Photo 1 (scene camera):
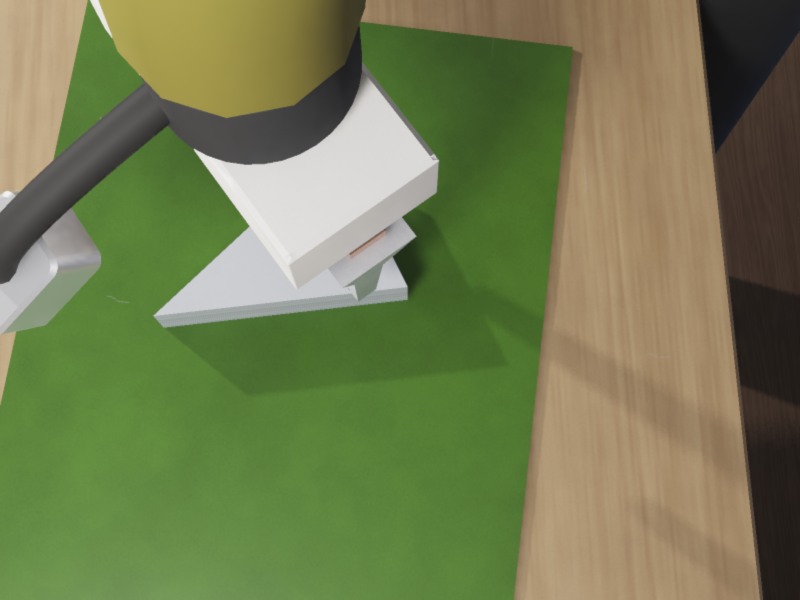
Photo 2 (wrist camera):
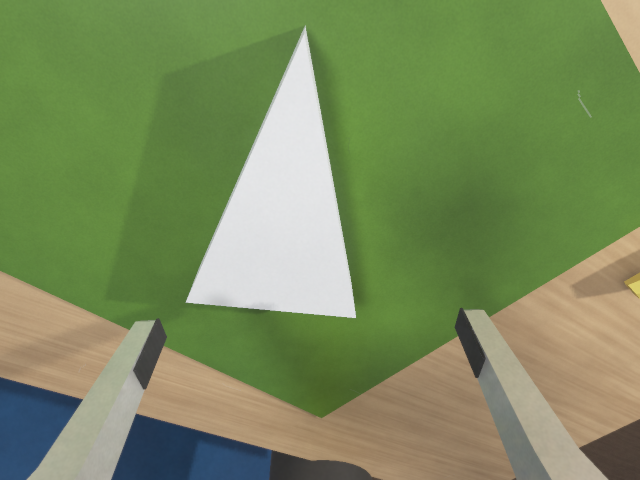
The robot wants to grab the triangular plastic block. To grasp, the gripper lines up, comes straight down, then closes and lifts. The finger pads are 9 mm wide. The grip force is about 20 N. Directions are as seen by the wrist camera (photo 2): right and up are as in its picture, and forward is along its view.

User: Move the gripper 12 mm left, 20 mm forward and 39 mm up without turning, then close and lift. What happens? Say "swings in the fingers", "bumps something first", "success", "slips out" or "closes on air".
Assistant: success
